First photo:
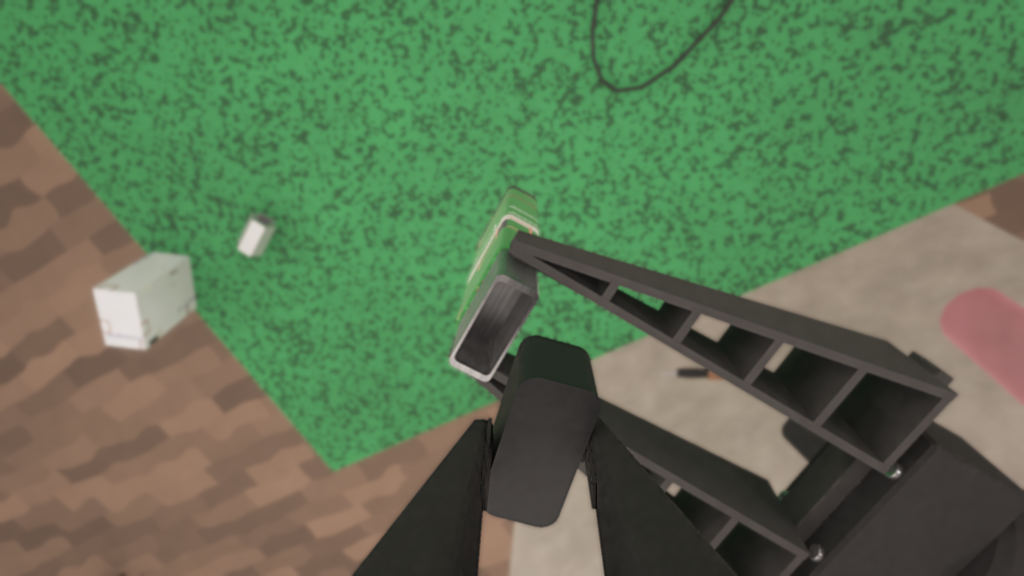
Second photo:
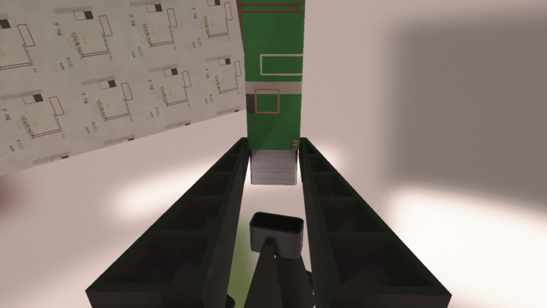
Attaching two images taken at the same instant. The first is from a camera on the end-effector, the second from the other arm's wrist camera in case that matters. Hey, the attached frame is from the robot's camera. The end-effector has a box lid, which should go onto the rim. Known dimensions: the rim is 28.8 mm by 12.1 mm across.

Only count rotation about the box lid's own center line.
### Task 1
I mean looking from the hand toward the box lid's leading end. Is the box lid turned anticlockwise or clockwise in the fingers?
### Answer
clockwise
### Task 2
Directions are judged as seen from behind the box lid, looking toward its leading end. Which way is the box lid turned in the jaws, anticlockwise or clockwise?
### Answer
clockwise
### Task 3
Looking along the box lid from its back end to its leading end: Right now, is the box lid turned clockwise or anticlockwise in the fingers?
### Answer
clockwise
